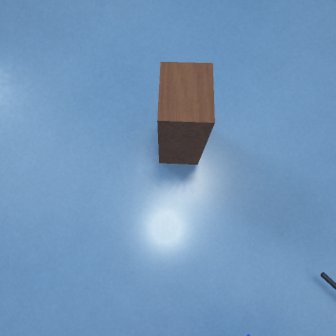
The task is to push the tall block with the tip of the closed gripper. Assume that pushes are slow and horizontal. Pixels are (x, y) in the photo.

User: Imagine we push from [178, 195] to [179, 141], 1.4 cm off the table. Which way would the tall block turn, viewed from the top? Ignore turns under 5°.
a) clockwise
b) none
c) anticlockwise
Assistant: b
